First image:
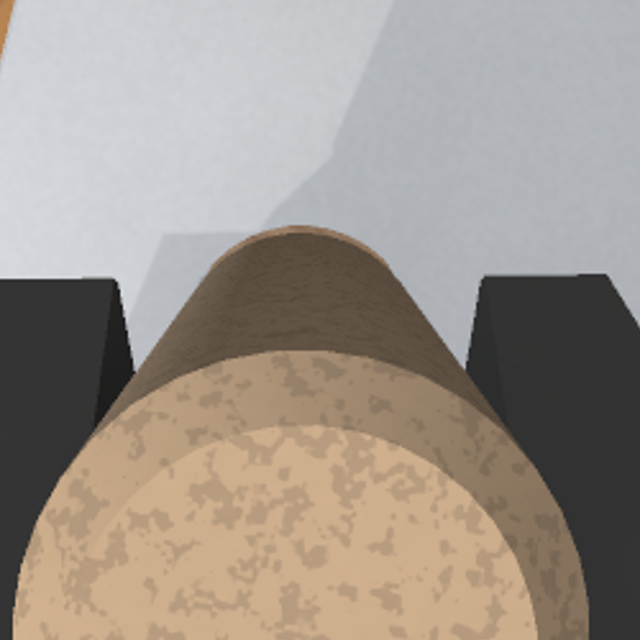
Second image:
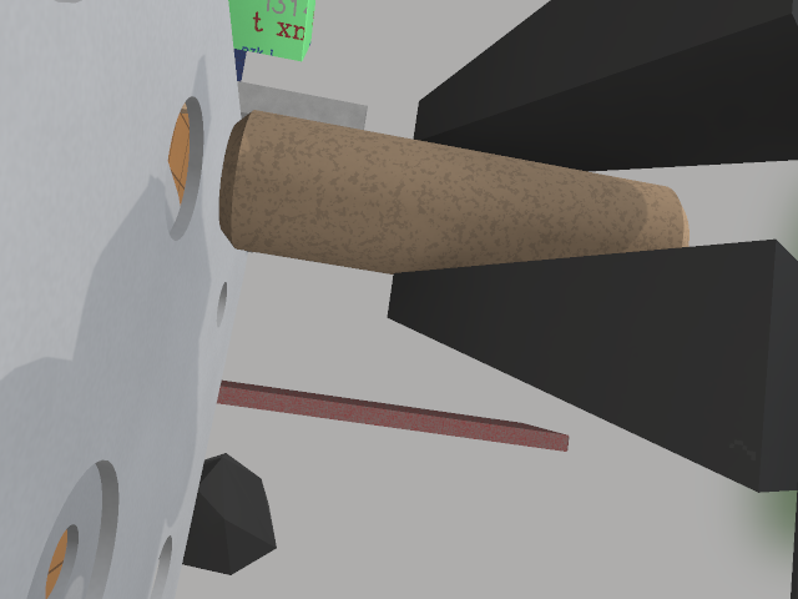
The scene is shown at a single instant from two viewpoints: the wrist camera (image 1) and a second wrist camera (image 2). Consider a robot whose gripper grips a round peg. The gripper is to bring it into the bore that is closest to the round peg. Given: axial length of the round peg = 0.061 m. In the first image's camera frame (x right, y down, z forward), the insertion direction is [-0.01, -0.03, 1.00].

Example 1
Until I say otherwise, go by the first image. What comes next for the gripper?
It's lined up and straight, so guide it straight in.
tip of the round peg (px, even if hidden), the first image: (300, 353)
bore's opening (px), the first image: (300, 343)
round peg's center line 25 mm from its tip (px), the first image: (300, 420)
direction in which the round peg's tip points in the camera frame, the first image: [-0.01, -0.03, 1.00]
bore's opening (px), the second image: (185, 169)
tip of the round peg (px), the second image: (231, 178)
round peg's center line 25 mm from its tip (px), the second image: (413, 209)
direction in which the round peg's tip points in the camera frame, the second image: [-0.98, -0.16, -0.11]
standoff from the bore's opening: 5.9 mm
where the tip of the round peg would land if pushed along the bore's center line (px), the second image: (186, 170)
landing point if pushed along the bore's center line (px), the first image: (300, 342)
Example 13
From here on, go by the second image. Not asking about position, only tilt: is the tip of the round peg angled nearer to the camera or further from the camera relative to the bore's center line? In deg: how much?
0°
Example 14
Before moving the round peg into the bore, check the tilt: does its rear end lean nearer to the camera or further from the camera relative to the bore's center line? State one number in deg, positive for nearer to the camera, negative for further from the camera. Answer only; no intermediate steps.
0
